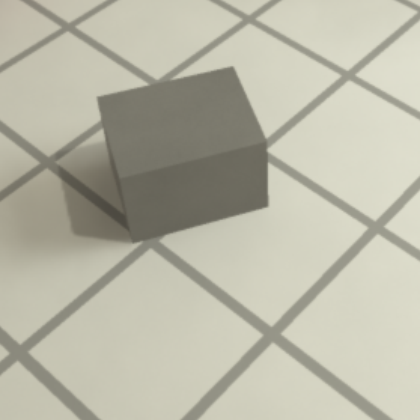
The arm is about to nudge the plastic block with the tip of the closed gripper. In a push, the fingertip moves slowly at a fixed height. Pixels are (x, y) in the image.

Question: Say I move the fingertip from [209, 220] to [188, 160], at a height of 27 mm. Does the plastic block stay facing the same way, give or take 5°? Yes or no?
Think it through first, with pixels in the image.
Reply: In the image, it goes mostly up.
The center of mass is at [184, 152]. Projected to the push's height, it's at [182, 137].
The push's line passes through the center of mass.
Pushing up, through the center of mass, slides it with almost no turn.
Answer: Yes
